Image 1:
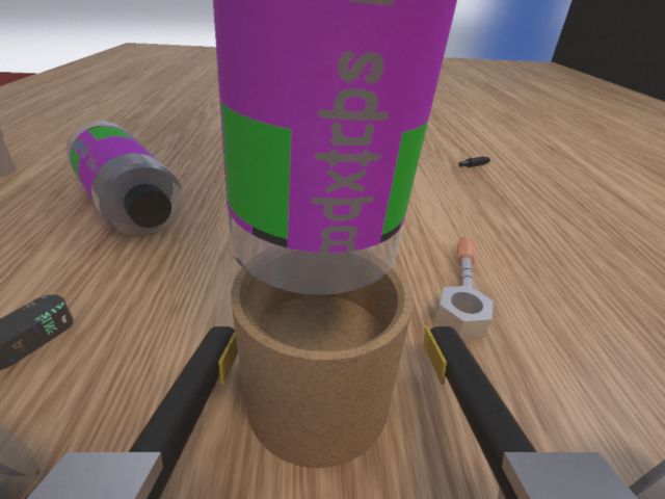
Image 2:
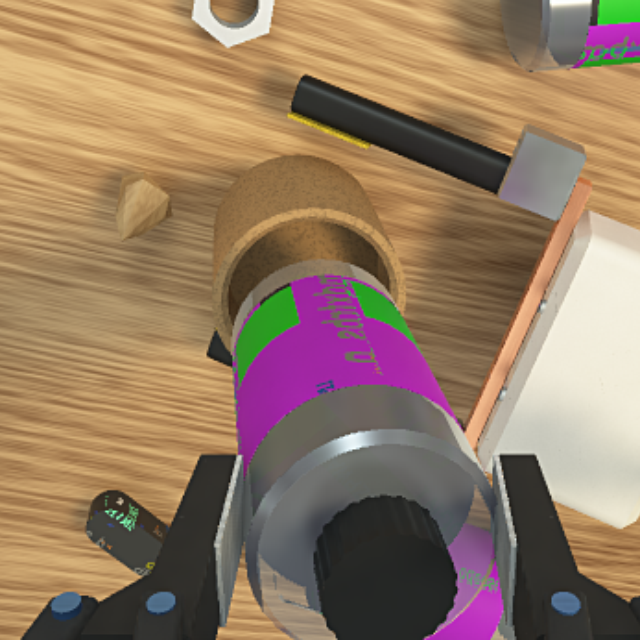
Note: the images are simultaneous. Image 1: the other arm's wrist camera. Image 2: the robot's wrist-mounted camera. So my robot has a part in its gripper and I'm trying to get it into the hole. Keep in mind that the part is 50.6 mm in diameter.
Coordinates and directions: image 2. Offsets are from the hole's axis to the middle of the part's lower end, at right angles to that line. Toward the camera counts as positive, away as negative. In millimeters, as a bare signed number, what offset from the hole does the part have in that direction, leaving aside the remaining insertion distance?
-3.6
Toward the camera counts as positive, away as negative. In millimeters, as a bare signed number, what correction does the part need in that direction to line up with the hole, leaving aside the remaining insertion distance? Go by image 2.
3.6
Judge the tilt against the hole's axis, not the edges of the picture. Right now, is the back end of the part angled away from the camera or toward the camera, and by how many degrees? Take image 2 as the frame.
Toward the camera, 2 degrees
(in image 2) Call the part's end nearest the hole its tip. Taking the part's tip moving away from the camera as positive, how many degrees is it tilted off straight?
2°
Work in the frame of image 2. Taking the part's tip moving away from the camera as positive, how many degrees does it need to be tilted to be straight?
-2°
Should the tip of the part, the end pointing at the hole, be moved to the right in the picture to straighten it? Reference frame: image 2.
Yes
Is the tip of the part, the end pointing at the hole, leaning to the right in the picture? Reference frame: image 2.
No
